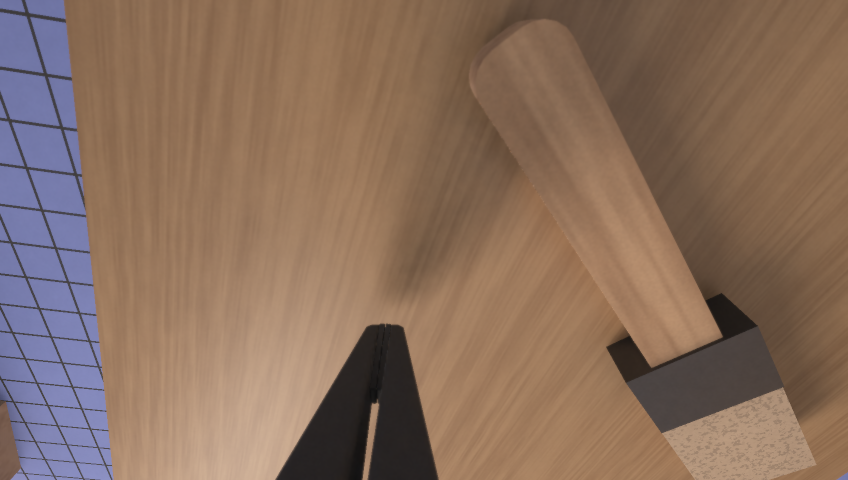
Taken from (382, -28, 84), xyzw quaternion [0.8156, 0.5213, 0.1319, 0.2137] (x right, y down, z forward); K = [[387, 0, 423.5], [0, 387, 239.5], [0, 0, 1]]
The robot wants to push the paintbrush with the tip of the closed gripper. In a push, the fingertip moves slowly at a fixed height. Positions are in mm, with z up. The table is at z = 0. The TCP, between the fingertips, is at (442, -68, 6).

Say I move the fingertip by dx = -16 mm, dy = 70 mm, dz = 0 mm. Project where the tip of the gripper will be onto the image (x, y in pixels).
(647, 169)

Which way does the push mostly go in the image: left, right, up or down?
right

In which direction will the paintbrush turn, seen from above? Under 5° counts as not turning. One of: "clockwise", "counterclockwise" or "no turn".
clockwise

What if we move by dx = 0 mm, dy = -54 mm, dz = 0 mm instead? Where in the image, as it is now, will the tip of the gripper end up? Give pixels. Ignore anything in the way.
(224, 387)
